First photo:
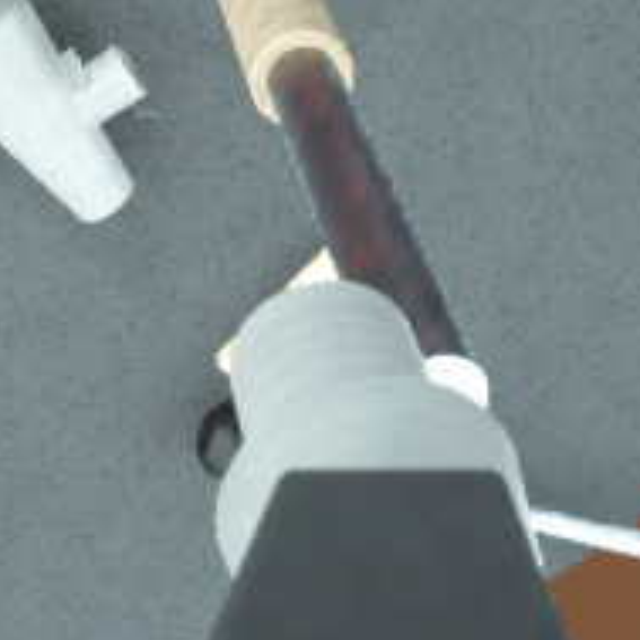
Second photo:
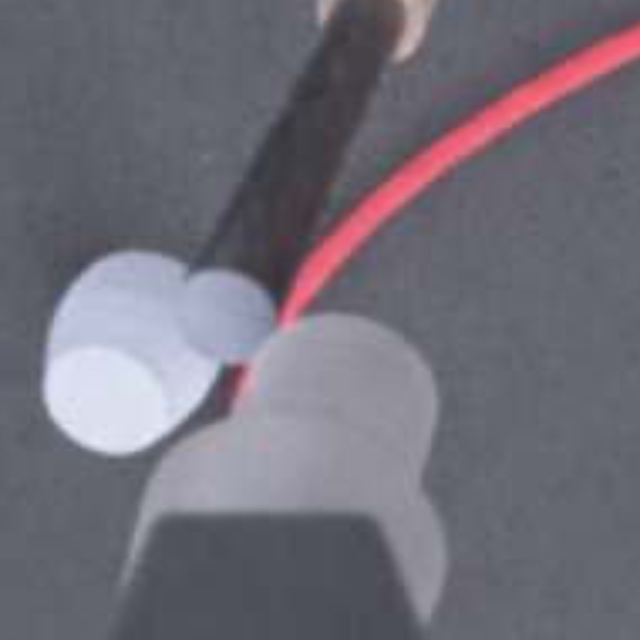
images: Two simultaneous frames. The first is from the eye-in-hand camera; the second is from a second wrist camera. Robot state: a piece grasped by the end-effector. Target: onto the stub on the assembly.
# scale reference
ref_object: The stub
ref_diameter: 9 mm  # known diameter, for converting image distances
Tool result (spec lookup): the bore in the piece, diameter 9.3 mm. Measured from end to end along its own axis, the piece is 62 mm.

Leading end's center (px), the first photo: (321, 359)
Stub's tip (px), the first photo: (438, 399)
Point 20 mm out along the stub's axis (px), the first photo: (500, 546)
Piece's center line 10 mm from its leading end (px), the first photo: (344, 428)
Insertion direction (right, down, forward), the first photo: [-0.22, -0.53, 0.82]
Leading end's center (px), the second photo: (343, 393)
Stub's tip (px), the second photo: (223, 318)
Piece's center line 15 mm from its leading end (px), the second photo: (306, 503)
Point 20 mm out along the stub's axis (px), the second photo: (155, 461)
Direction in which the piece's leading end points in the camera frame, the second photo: [0.22, -0.54, 0.81]
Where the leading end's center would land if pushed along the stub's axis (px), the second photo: (344, 392)
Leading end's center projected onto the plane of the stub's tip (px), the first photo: (321, 358)
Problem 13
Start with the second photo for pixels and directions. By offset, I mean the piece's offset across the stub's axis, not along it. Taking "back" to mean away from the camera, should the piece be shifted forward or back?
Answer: forward
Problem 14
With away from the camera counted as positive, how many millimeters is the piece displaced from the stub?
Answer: 2.3 mm
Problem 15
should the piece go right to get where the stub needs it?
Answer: no
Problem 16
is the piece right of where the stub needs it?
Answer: yes
